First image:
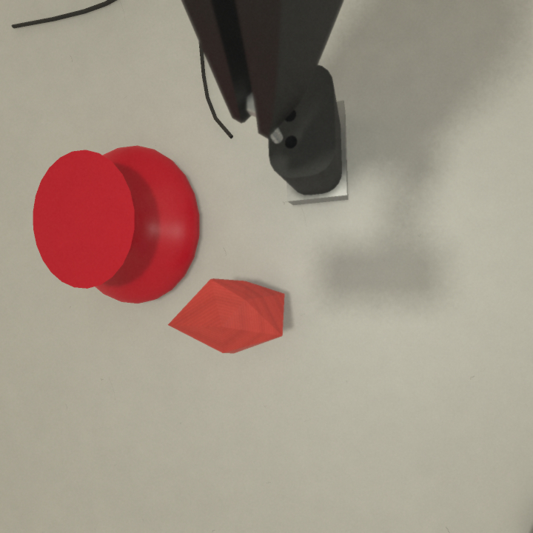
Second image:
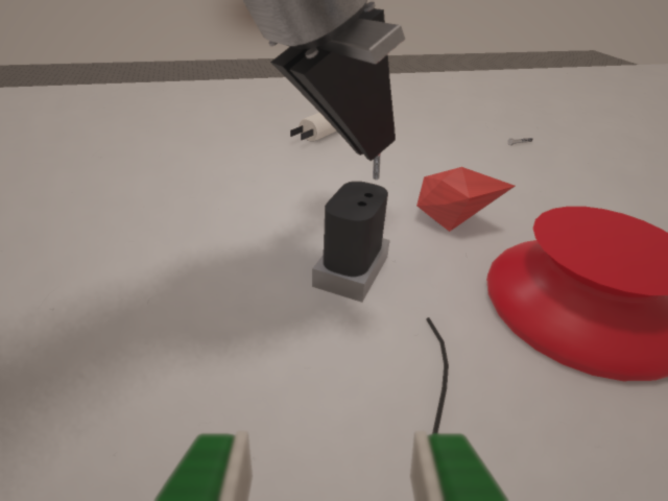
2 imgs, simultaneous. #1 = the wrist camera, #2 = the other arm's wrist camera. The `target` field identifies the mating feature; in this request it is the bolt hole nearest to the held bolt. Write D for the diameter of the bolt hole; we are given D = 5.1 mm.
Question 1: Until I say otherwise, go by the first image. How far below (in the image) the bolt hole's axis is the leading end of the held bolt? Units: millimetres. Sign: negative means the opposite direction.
2.0

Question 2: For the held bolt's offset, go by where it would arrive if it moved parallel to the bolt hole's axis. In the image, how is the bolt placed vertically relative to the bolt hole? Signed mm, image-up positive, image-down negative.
-2.0 mm
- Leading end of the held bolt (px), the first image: (277, 138)
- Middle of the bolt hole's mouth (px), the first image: (291, 142)
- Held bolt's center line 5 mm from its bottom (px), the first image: (274, 132)
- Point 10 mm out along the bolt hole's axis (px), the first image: (284, 132)
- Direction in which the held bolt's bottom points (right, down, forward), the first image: [0.27, -0.04, 0.96]
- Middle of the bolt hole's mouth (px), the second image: (368, 195)
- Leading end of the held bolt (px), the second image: (376, 178)
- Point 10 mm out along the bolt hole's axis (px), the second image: (370, 179)
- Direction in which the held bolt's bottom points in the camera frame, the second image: [0.02, 0.82, 0.57]
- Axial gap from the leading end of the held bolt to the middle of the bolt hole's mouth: 10.1 mm
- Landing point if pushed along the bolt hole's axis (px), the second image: (374, 194)
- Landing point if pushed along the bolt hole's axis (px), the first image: (284, 147)
